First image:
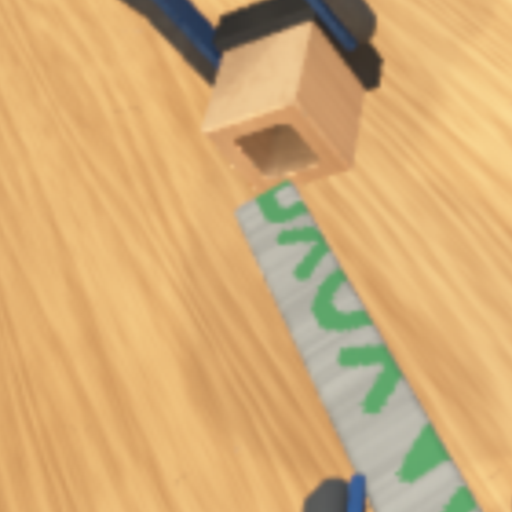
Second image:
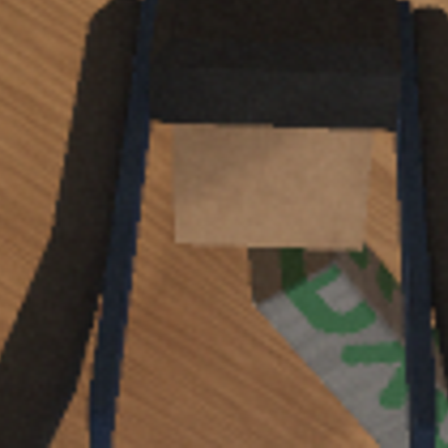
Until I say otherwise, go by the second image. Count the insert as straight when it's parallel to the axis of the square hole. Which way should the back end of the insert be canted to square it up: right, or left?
It should be canted left.

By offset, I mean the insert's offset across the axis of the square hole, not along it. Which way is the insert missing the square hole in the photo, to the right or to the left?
It's missing it to the right.

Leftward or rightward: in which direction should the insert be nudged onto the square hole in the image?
Leftward

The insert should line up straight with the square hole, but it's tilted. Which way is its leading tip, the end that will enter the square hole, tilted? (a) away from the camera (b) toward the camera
a

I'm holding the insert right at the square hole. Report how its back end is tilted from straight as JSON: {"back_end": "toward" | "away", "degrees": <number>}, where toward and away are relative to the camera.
{"back_end": "toward", "degrees": 2}
